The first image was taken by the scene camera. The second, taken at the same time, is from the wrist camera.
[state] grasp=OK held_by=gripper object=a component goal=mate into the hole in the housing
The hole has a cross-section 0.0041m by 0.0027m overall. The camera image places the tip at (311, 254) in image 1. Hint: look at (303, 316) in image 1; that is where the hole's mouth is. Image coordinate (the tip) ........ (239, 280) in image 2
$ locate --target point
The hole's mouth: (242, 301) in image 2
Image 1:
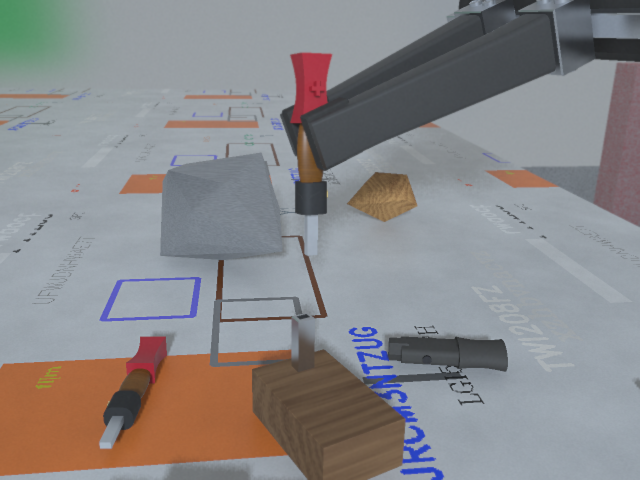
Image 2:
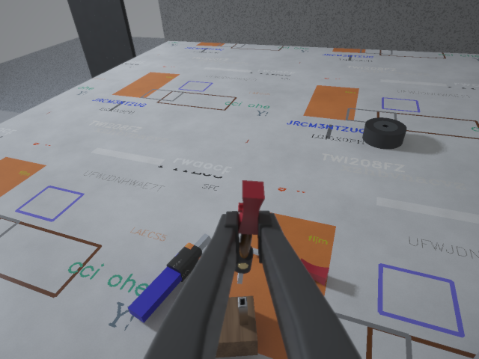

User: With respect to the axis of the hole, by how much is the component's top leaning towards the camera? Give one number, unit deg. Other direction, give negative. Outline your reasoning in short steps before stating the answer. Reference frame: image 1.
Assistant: If it were straight, the component would be seen about 69° from end-on
It's seen about 77° from end-on
Its top leans 77 - 69 = 8° farther from the camera, so its tip points closer to the camera
Answer: -8
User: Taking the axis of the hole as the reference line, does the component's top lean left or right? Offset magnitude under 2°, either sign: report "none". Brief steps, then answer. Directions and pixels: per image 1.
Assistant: Tip at (311, 254)
50 mm back along its center line: (311, 110)
If it were straight, that would be at (313, 111)
The difference has a component of 2.0 px left
At about 3.01 px/mm, that's 2.0 / 3.01 = 0.7 mm
Its top leans asin(0.7 / 50) = 1° that way, so its tip points right
Answer: none
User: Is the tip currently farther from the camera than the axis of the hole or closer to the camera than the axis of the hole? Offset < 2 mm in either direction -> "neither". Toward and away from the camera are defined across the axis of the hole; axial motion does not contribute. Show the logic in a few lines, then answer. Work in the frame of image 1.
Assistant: Image 1: tip at (311, 254), hole at (303, 316)
Image 2: tip at (239, 280), hole at (242, 301)
Let g be the gap along the axis, d the offset away from image 1's camera, and s the offset to the right in image 1
s ≈ 2.6 mm
In image 1 it looks 21.8 mm out along the axis: 0.9 g + 0.44 d = 21.8
In image 2 it looks -1.0 mm across the axis (right is positive): 0.87 d - 0.48 s = -1.0
Solving: g = 24.1 mm, d = 0.3 mm
Answer: neither
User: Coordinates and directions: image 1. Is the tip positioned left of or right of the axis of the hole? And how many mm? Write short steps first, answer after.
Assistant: Tip at (311, 254), hole at (303, 316)
Gap along the axis ≈ 24.1 mm
Pushed straight in, it lands at (310, 316)
Its miss has a component of 7.0 px right
Scale that way ≈ 2.74 px/mm
Offset = 7.0 / 2.74 = 2.6 mm
Answer: 2.6 mm right
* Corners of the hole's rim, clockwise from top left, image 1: (296, 316), (306, 314), (310, 317), (300, 319)
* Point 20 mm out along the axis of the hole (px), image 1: (303, 265)
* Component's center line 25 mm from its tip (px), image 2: (243, 252)
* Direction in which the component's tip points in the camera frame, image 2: [-0.07, 0.77, 0.63]
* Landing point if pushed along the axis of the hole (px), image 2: (241, 305)
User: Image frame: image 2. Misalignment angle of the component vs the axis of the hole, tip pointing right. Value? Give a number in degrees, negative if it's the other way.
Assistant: -7
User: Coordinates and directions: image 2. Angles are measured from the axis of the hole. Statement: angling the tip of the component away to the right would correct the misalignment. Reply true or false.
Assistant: true
